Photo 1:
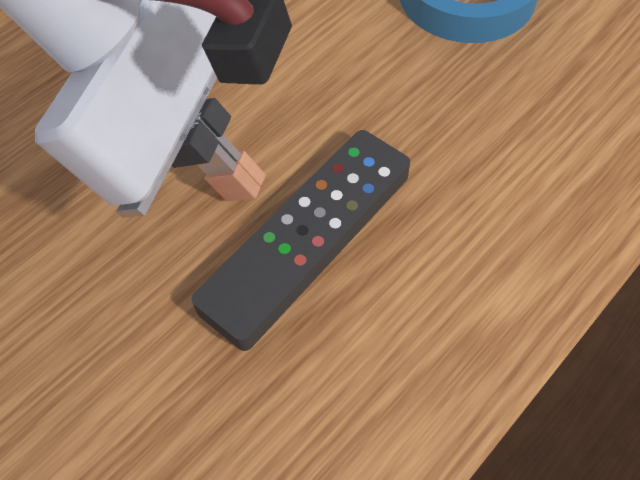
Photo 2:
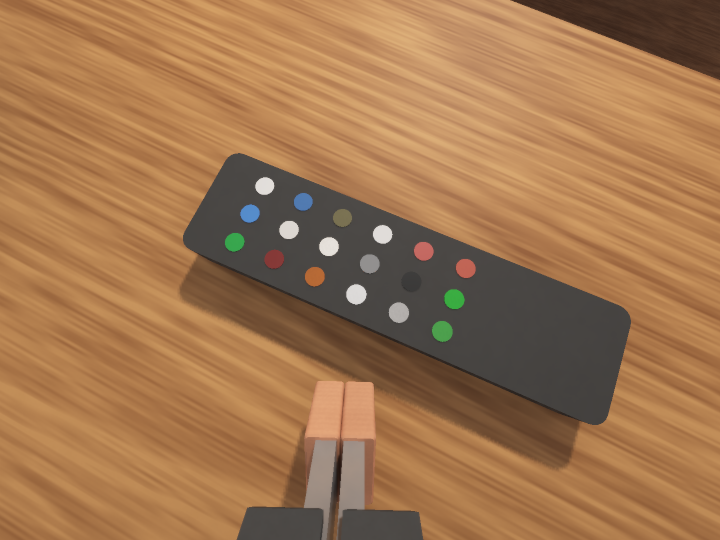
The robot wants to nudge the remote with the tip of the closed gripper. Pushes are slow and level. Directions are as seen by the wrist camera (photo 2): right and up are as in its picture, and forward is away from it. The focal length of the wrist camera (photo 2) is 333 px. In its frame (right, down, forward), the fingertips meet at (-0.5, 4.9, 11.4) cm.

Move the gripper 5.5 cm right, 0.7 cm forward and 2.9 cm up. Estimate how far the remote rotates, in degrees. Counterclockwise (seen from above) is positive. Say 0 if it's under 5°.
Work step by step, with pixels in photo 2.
The push goes from (344, 411) to (498, 324).
In photo 2, it goes mostly right.
The center of mass is at (398, 281).
The push's line passes below the center of mass.
Pushing right, below the center of mass, turns it counterclockwise.
Answer: 20
